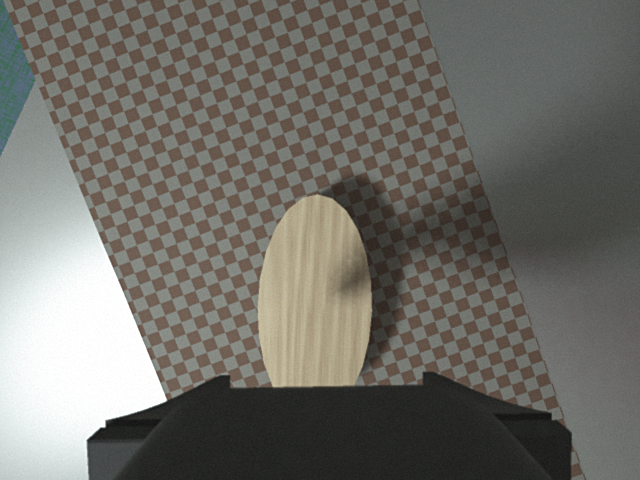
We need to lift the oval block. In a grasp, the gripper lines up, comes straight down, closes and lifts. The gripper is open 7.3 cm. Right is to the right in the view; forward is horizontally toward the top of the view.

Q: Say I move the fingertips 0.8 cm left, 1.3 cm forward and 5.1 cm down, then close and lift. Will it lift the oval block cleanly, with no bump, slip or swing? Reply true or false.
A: false

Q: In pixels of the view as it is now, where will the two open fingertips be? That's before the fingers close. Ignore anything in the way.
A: (242, 313) and (379, 311)

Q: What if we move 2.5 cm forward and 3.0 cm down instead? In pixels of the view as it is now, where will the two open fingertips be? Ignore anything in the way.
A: (247, 302) and (403, 299)

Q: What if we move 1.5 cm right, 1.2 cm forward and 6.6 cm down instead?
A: (287, 310) and (413, 307)
